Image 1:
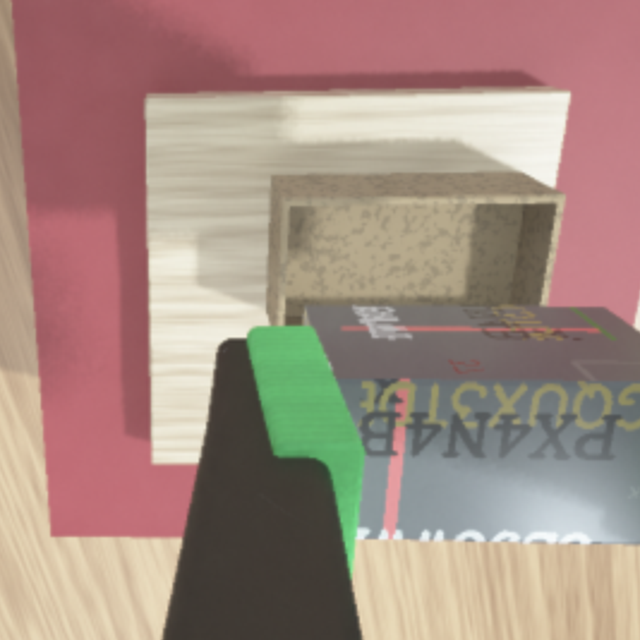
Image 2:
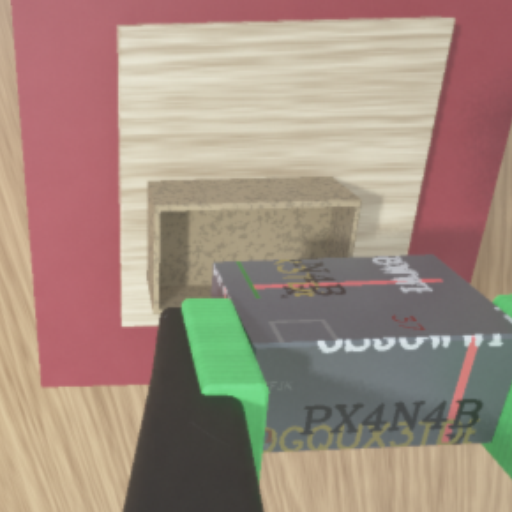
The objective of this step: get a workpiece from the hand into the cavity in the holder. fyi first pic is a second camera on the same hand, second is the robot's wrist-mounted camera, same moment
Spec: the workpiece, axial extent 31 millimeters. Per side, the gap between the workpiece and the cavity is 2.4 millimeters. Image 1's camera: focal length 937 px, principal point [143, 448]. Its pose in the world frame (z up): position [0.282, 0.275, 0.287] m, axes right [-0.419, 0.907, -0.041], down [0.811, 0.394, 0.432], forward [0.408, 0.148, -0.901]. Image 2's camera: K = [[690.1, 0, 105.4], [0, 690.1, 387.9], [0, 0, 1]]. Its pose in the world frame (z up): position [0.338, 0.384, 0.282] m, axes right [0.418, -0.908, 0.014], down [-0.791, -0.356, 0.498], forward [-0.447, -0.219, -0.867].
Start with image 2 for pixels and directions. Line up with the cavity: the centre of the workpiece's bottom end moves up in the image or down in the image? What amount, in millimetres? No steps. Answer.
3.8 mm down
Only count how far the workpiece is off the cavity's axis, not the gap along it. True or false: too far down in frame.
False
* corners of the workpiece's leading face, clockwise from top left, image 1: [307, 308], [597, 309], [574, 435], [300, 431]
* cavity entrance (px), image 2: [253, 259]
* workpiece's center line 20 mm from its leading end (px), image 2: [353, 360]
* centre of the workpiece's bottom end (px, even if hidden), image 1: [443, 372]
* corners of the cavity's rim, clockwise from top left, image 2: [160, 211], [356, 206], [340, 305], [158, 309]
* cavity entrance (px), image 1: [415, 275]
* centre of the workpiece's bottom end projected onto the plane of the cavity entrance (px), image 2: [271, 243]
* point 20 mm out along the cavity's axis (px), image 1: [444, 310]
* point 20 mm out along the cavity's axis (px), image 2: [273, 292]
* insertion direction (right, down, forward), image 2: [-0.01, -0.50, 0.87]
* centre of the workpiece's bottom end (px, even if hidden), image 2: [315, 306]
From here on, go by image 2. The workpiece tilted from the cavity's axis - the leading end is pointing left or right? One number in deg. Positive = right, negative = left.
-2
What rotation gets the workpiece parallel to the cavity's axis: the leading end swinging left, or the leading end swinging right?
right
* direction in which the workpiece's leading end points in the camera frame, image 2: [-0.05, -0.53, 0.85]
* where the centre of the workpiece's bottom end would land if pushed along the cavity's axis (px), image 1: [391, 297]
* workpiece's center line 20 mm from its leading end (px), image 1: [480, 427]
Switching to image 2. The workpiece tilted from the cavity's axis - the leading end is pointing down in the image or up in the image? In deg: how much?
2° up
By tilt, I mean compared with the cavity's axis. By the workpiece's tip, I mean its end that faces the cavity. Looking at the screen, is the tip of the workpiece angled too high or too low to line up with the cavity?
Too high
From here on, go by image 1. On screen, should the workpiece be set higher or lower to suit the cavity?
higher
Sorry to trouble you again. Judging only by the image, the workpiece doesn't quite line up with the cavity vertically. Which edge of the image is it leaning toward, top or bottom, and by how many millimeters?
Bottom, 3.8 mm
